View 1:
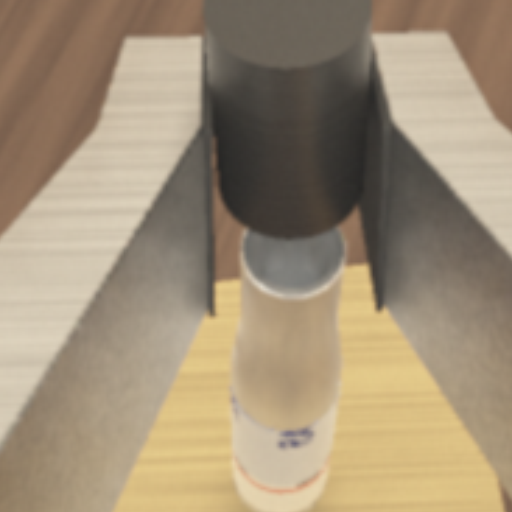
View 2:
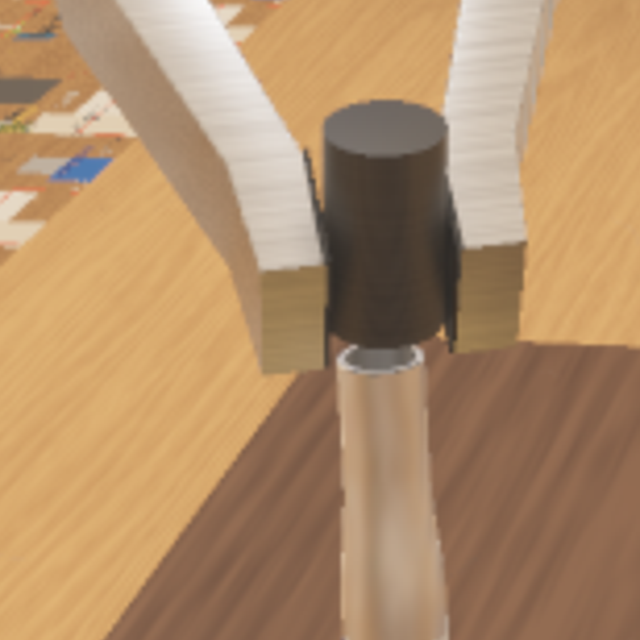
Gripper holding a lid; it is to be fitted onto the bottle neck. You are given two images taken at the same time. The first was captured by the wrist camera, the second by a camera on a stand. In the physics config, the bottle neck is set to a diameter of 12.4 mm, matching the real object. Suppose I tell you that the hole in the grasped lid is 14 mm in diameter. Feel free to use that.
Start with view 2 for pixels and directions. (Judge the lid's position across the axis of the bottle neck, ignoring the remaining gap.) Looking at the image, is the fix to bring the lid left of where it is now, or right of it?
The fix is to bring it left.

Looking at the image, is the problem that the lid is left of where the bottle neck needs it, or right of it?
It's right of it.

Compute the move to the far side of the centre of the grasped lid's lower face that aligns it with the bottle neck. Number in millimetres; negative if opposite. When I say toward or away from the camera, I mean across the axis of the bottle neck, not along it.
+5

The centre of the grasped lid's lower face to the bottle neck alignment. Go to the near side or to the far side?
Far side

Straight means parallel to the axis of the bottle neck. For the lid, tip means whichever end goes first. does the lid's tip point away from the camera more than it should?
yes

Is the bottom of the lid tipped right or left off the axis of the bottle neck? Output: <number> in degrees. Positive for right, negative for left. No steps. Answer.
-3

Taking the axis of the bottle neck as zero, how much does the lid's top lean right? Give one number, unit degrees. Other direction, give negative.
+3
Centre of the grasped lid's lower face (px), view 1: [290, 180]
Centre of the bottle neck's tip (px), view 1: [293, 248]
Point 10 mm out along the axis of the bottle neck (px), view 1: [295, 210]
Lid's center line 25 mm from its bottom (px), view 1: [288, 33]
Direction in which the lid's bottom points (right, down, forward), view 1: [0.02, 0.64, 0.77]
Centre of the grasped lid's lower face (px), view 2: [384, 320]
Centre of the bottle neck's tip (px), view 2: [380, 356]
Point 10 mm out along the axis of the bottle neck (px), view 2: [376, 290]
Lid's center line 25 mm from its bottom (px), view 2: [385, 157]
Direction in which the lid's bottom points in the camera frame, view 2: [0.03, 0.83, 0.55]
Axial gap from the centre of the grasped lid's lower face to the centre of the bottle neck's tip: 7 mm
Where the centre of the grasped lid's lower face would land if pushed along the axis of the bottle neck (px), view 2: [387, 369]
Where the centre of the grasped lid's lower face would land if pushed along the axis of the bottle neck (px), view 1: [289, 209]

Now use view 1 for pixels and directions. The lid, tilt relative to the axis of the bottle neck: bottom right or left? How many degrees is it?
Right, 2°

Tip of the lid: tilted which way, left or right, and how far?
2° to the right
